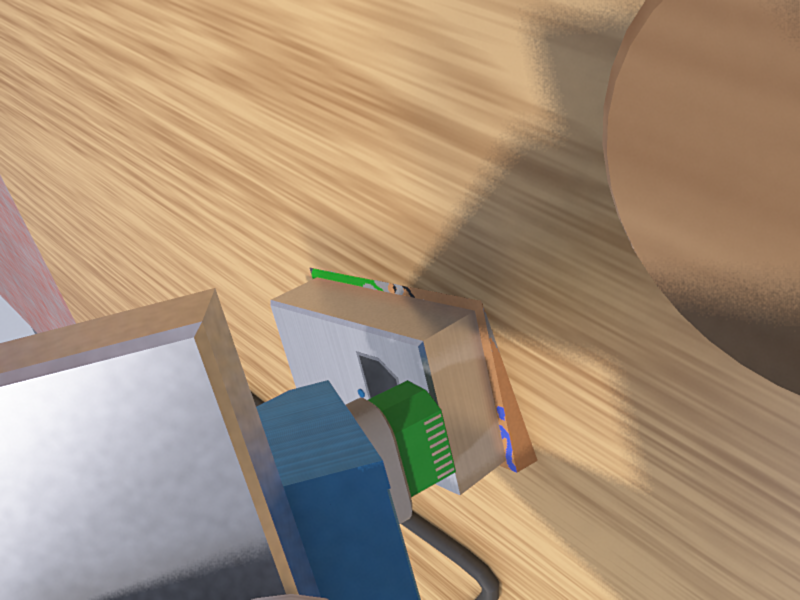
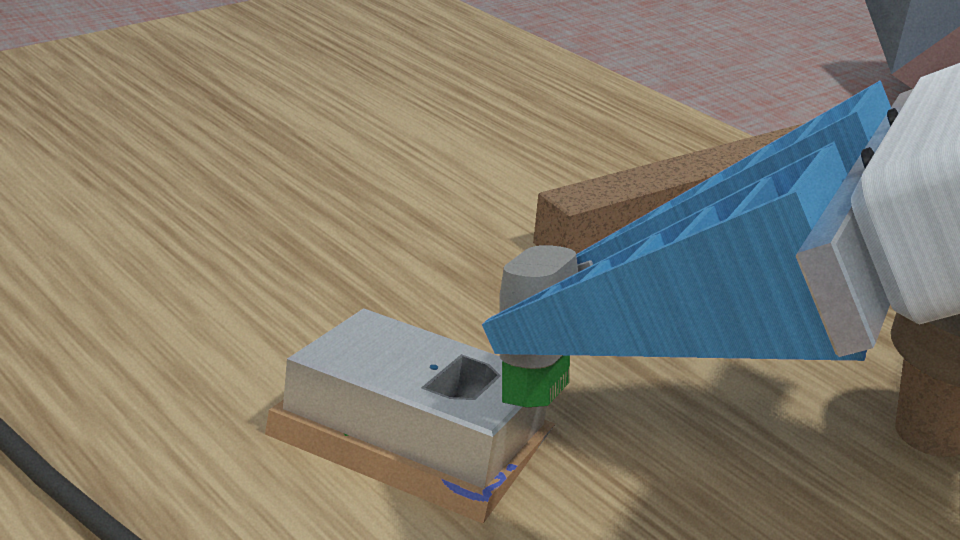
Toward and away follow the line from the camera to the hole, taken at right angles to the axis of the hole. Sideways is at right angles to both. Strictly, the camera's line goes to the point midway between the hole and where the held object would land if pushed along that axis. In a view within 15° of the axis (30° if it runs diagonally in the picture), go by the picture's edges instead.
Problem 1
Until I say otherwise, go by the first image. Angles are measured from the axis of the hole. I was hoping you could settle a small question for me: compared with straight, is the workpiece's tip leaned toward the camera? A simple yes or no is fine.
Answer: Yes

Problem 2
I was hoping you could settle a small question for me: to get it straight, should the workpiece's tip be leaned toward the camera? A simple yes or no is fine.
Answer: No

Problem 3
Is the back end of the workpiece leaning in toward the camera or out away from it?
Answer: away

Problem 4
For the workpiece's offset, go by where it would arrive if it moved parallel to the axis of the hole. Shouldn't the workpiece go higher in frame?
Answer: Yes

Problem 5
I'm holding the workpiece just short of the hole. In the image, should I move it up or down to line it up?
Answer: up

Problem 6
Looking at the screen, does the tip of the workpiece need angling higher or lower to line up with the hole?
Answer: Higher

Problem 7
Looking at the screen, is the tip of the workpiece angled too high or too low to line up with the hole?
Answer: Too low

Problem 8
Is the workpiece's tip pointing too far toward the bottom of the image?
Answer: Yes

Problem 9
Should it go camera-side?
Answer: No.

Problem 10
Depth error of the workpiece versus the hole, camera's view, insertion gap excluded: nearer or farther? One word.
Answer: nearer
